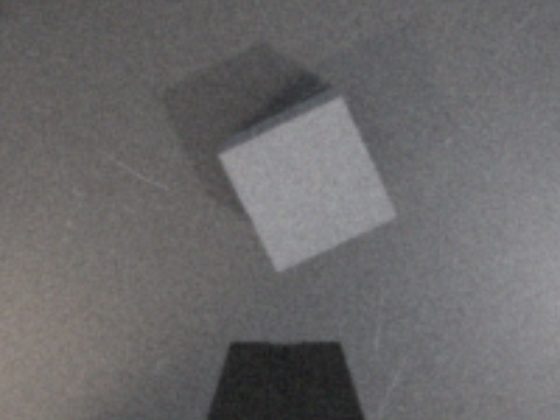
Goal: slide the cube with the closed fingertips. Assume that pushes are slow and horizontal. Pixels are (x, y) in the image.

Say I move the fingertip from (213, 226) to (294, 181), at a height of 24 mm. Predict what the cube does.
It slides along with almost no turn.
